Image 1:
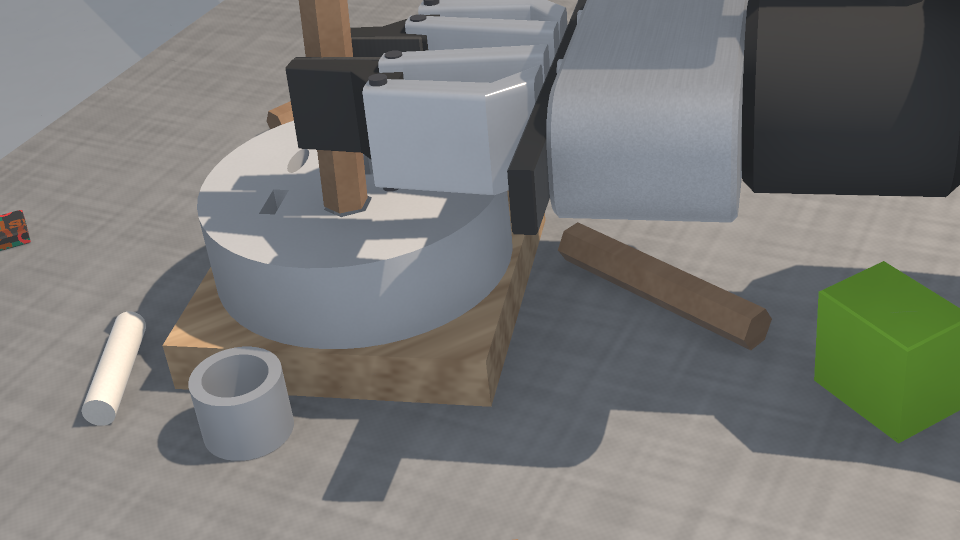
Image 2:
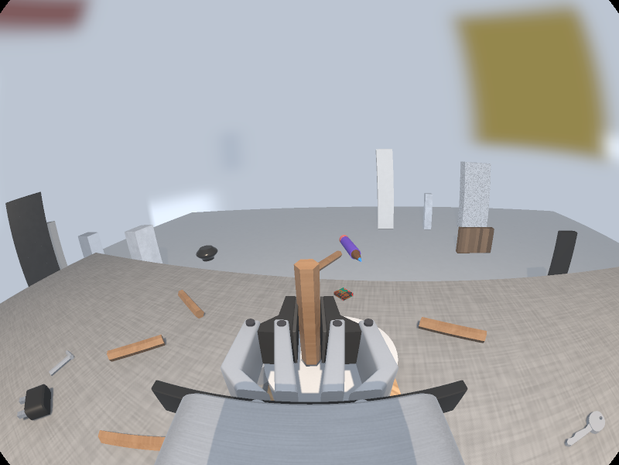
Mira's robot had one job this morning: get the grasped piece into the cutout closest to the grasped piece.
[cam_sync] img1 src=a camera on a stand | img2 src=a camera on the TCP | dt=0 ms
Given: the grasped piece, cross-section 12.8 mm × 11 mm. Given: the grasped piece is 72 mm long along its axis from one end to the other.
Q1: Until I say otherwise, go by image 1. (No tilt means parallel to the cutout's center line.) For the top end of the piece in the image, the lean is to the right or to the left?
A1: right
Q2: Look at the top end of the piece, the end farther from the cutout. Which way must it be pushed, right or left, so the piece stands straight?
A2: Left
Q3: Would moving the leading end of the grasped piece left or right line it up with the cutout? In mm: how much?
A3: right, 0.5 mm
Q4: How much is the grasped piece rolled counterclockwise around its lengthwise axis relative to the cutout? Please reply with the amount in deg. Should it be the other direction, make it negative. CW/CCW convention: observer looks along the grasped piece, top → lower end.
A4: 0.0
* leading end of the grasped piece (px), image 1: [345, 202]
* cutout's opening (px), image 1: [348, 203]
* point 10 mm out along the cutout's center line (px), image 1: [342, 173]
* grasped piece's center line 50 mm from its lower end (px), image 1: [327, 38]
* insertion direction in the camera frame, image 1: [0.10, 0.82, 0.57]
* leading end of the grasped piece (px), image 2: [311, 358]
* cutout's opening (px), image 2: [311, 359]
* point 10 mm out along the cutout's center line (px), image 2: [310, 349]
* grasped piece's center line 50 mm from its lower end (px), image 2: [308, 299]
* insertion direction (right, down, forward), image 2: [0.08, 0.95, 0.29]
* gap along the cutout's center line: 0.5 mm
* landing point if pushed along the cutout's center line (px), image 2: [311, 358]
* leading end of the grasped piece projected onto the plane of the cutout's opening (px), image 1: [346, 203]
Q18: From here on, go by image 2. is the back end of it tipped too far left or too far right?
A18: right
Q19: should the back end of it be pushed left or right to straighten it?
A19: left
